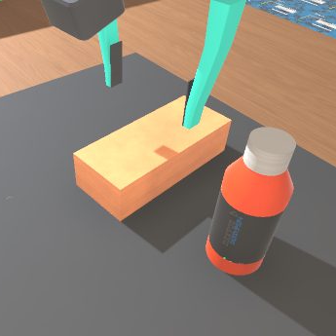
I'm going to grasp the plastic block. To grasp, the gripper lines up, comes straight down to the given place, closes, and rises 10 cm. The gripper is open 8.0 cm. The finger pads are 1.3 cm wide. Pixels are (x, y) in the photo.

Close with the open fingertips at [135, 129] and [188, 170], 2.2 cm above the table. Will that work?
Yes.
